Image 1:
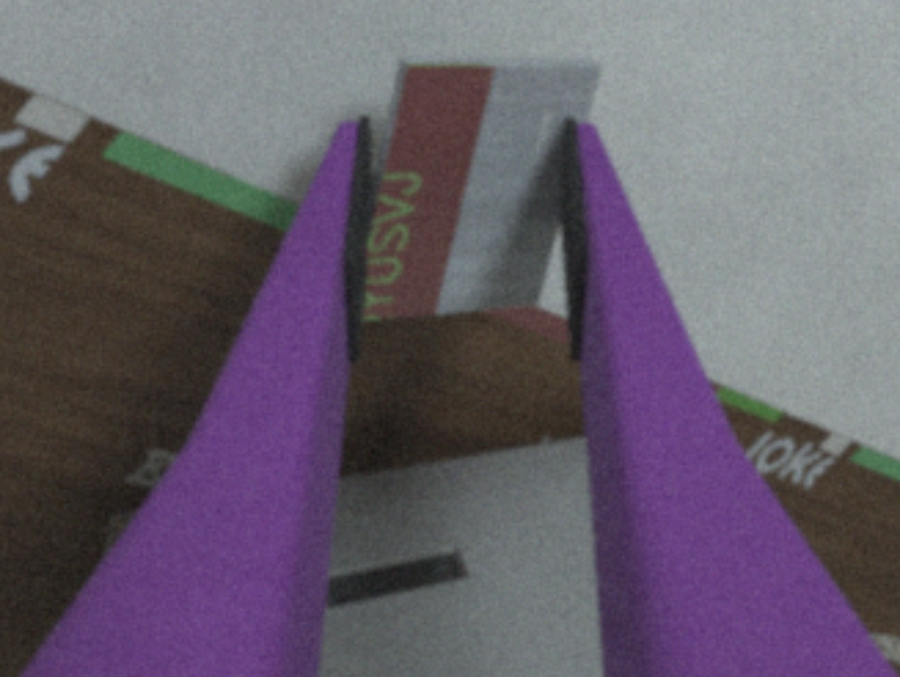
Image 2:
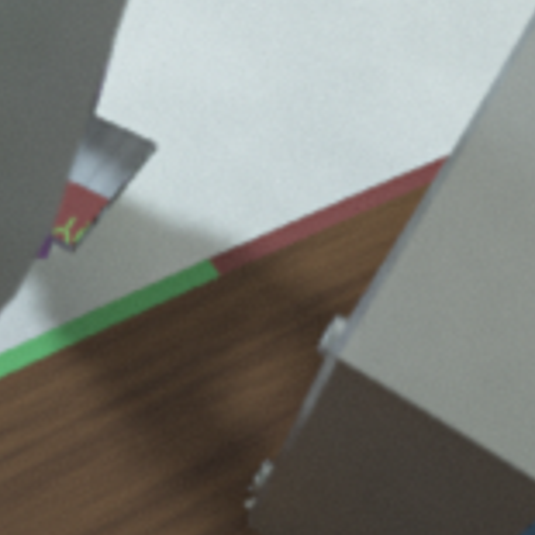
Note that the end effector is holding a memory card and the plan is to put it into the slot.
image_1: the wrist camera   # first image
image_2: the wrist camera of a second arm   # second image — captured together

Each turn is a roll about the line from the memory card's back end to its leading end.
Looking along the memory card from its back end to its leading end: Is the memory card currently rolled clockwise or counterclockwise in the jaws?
Counterclockwise
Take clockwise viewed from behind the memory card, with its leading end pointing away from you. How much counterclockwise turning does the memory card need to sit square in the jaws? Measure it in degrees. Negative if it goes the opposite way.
-24
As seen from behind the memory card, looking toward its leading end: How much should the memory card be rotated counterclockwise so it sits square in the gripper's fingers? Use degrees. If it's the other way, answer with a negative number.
-24
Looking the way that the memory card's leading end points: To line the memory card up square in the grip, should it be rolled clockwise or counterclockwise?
Clockwise
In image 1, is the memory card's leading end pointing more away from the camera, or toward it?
Away
